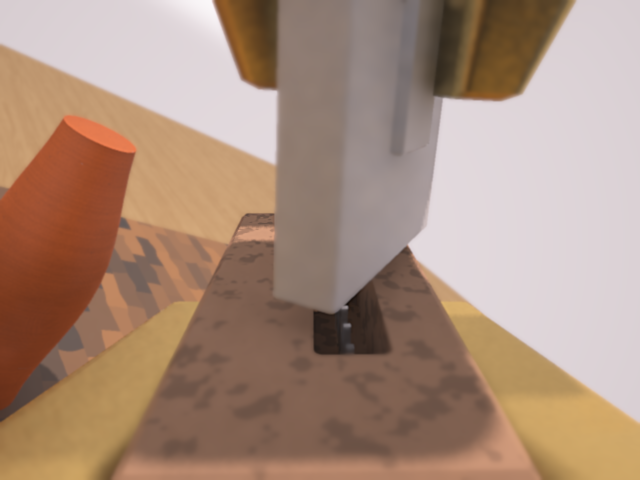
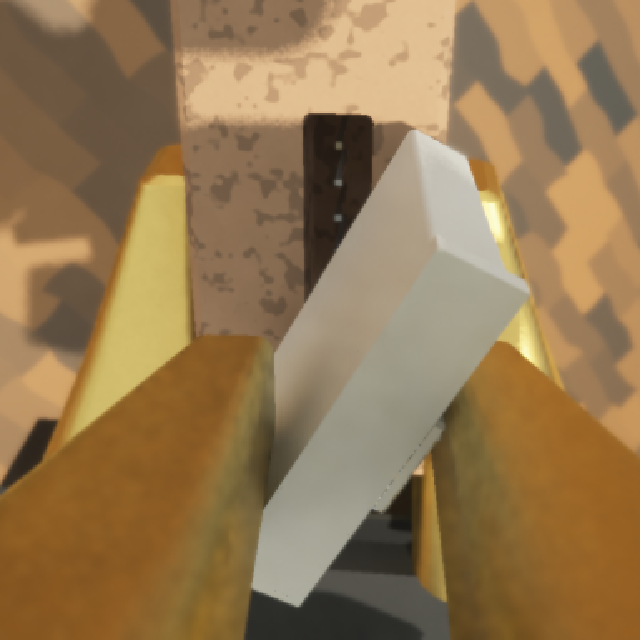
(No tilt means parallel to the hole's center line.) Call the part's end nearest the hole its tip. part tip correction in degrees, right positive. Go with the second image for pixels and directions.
3
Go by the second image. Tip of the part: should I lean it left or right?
Right.
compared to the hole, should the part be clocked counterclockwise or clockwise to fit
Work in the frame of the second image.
counterclockwise
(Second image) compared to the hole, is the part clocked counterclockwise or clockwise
clockwise
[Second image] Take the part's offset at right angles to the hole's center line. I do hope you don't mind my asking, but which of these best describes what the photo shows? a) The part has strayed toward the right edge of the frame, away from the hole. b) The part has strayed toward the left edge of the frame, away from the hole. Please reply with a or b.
a
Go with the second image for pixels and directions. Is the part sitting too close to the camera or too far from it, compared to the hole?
Too close
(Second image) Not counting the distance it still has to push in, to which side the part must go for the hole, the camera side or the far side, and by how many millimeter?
To the far side, 0.8 mm.
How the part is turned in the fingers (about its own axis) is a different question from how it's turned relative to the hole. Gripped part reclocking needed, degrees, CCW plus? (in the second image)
+28°
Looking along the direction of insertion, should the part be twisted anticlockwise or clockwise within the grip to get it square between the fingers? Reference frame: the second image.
anticlockwise
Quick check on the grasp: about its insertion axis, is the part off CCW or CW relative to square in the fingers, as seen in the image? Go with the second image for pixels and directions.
CW
